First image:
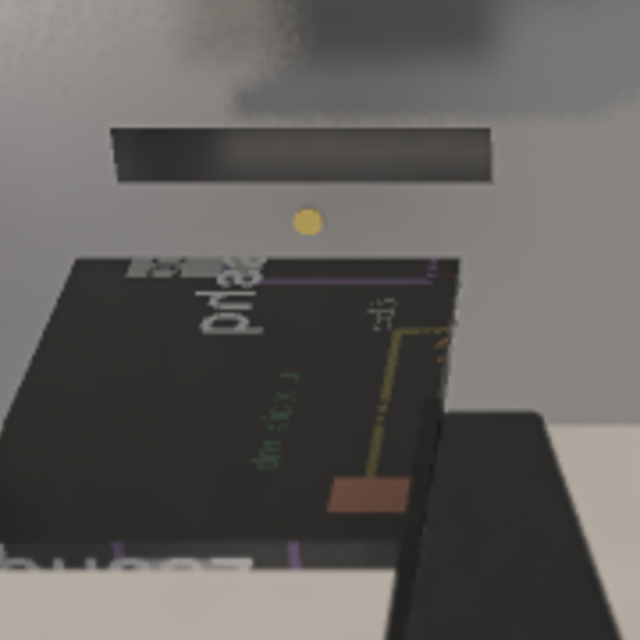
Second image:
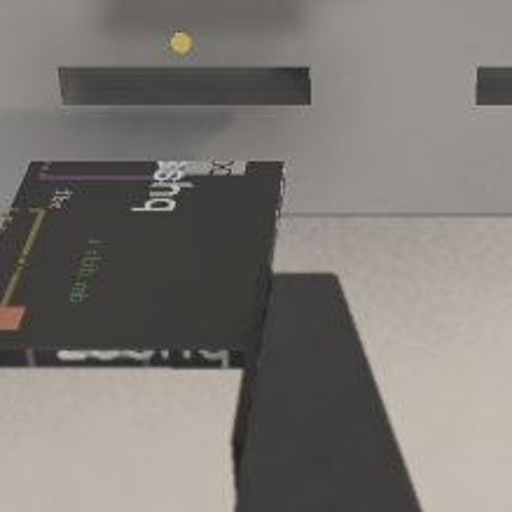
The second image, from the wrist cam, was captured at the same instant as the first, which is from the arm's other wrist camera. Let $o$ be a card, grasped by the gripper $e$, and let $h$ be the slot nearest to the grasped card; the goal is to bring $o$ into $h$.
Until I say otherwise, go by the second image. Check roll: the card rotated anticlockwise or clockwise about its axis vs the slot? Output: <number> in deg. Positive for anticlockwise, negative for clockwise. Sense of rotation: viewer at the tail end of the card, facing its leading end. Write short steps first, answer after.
Across its leading end, its midline runs from [32, 170] to [285, 170]
Matched to the slot, that would run from [32, 170] to [285, 170]
So it's rolled about 0°
Final answer: 0
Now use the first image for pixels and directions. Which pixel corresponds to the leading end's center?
[270, 270]
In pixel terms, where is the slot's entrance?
[302, 155]
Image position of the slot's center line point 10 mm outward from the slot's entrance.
[283, 220]
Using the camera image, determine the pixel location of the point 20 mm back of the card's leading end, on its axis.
[221, 436]
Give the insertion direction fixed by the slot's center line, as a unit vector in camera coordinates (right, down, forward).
[0.00, -0.55, 0.84]
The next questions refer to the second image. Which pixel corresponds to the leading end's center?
[159, 170]
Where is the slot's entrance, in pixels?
[185, 86]
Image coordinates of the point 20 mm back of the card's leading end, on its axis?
[126, 279]
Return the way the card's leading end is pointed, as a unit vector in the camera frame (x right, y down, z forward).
[0.00, -0.56, 0.83]
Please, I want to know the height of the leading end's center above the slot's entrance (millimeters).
18.1
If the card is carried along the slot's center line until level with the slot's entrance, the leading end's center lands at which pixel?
[182, 89]
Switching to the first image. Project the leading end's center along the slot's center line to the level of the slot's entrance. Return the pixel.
[306, 149]
